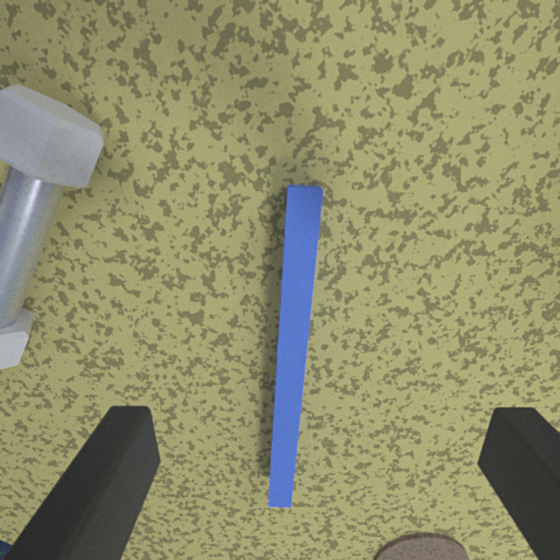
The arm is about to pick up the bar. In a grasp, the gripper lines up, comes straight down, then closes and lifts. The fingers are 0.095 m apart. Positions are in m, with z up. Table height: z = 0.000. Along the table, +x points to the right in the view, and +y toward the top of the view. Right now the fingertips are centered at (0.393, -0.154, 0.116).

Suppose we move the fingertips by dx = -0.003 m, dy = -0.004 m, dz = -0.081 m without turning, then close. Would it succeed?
No.

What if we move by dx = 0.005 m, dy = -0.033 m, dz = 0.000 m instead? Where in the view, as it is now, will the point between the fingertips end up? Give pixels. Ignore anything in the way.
(328, 508)

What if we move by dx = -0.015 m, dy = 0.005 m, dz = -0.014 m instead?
(270, 388)
